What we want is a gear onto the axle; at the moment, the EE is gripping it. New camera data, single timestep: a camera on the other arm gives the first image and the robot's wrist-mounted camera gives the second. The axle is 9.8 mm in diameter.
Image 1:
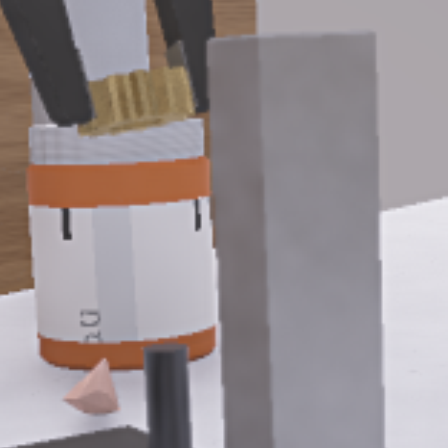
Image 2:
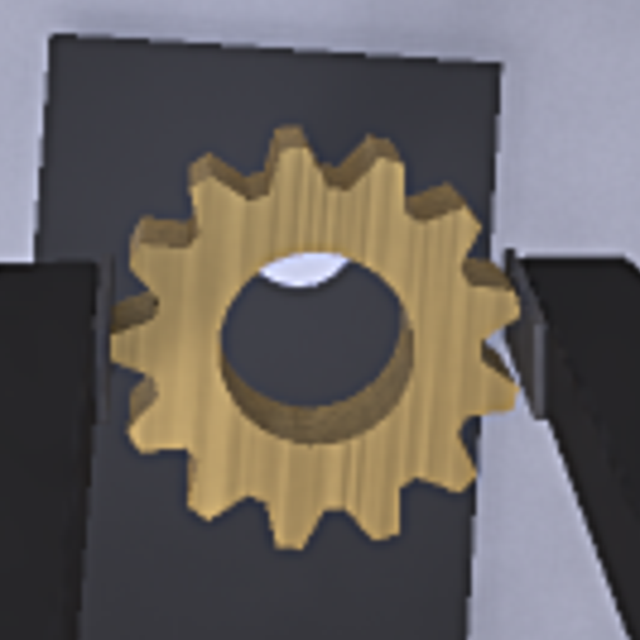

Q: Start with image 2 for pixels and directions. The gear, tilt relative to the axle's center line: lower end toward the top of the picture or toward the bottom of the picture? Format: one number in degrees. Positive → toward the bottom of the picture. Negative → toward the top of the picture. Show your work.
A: Lower end at (308, 317)
10 mm back along its center line: (316, 351)
If it were straight, that would be at (311, 320)
The difference has a component of 31.1 px toward the bottom of the picture
At about 16.28 px/mm, that's 31.1 / 16.28 = 1.9 mm
Its rear end leans asin(1.9 / 10) = 11° that way, so its lower end points toward the top of the picture
Final answer: -11
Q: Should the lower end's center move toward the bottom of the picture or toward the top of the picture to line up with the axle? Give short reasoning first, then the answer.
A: Lower end at (308, 317), axle at (298, 227)
Gap along the axis ≈ 47.2 mm
Pushed straight on, it lands at (299, 305)
Its miss has a component of 77.3 px toward the bottom of the picture
Scale that way ≈ 11.95 px/mm
Offset = 77.3 / 11.95 = 6.5 mm
Final answer: Up
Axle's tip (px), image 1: (165, 347)
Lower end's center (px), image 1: (136, 125)
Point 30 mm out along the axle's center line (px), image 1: (158, 207)
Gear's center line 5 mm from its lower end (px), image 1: (132, 101)
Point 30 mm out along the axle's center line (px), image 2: (303, 222)
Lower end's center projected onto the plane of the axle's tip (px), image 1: (148, 343)
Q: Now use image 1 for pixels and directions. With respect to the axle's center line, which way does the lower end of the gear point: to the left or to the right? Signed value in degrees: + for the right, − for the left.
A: 8
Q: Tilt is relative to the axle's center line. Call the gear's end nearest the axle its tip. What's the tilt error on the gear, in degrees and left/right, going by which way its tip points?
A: 8° right
